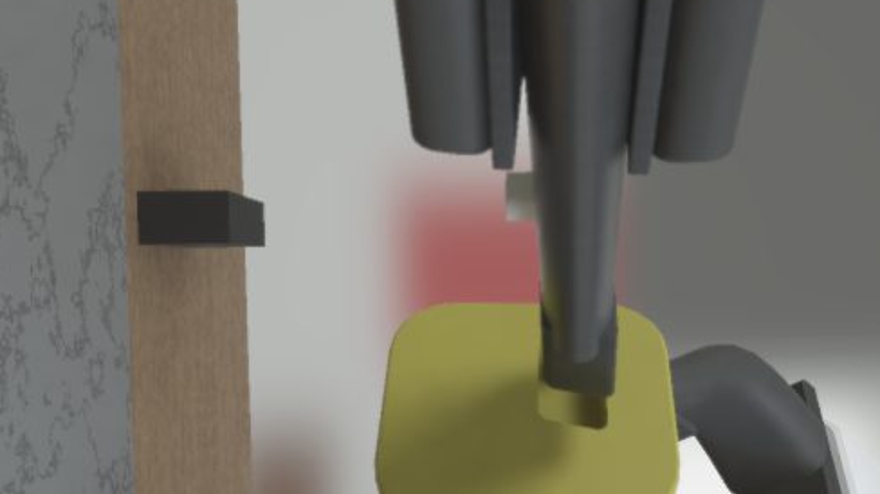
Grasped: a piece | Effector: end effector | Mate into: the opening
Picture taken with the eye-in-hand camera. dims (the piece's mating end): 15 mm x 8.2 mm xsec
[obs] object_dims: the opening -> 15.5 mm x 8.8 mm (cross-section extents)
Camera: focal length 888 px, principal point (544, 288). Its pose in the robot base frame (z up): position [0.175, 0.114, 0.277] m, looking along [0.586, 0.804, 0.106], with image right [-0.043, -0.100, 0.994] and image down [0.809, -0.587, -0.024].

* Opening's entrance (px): (571, 378)
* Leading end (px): (577, 348)
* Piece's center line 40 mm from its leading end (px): (577, 68)
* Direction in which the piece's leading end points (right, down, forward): [0.03, 0.66, 0.75]
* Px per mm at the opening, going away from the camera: 6.3
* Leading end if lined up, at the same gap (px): (574, 334)
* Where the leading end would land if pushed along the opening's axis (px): (573, 392)

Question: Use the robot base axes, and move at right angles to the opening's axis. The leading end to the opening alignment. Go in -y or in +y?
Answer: +y

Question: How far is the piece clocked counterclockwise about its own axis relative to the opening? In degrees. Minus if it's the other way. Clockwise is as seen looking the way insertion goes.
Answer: 0

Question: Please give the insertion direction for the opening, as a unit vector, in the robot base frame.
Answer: [0.97, 0.22, 0.05]

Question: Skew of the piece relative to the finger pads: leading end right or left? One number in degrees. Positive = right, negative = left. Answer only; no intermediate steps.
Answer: 2

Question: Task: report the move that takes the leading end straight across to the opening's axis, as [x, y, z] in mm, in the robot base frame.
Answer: [-0.5, 2.2, 0.0]

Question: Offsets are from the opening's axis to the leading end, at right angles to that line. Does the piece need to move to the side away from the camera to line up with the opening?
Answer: Yes

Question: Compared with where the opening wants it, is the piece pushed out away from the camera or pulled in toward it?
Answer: Pulled in

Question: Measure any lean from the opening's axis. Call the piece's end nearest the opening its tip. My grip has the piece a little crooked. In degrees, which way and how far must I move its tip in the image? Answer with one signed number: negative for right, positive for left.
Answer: 3°

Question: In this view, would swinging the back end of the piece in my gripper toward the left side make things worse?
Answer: Yes

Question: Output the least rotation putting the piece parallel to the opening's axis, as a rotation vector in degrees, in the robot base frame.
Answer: [-1, 2, 0]
